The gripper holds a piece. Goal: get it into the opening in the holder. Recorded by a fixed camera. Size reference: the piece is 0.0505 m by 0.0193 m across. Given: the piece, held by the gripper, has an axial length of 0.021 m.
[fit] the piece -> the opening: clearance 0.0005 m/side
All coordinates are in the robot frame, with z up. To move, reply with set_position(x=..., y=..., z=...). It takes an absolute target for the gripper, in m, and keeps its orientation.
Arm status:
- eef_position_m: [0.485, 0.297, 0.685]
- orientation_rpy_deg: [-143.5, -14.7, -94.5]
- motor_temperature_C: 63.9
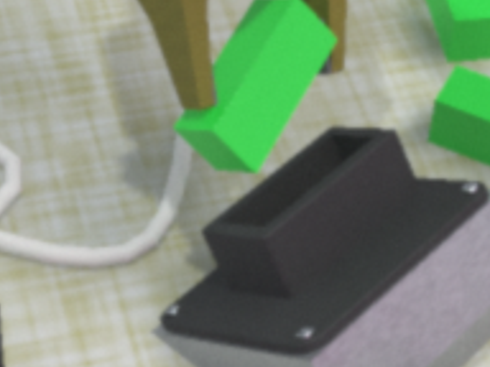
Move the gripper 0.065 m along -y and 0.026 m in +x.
set_position(x=0.511, y=0.232, z=0.685)

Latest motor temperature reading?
63.9 C
